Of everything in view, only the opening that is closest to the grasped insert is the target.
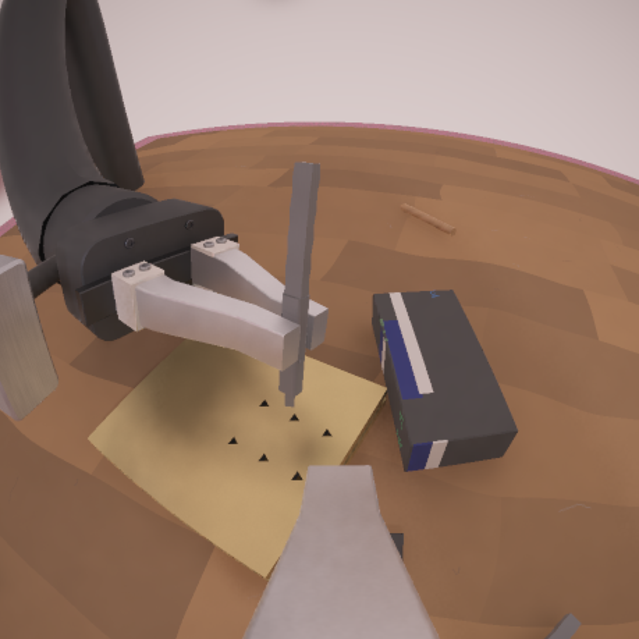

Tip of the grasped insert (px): (289, 405)
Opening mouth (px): (294, 418)
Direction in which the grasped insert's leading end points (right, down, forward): [-0.12, 0.83, 0.54]
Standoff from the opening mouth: 15.9 mm
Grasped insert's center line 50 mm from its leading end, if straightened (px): (269, 308)
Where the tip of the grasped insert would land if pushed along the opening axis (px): (294, 426)
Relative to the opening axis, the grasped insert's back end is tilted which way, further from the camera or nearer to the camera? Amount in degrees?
Further, 13°
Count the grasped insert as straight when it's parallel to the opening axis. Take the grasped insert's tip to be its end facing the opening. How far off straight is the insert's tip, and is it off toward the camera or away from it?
13°, toward the camera
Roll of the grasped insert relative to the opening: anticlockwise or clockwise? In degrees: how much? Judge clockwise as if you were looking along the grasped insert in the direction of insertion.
Hard to tell from this view: somewhere between 35° clockwise and 10° anticlockwise. A closer look or another angle would help.
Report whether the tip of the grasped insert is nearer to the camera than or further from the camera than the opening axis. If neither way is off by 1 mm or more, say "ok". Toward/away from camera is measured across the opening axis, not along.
Nearer
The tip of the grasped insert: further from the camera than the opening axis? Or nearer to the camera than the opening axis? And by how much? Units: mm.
Nearer, 4.4 mm
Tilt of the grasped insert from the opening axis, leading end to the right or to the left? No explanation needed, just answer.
Left
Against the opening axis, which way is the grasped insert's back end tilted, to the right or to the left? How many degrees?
Right, 12°
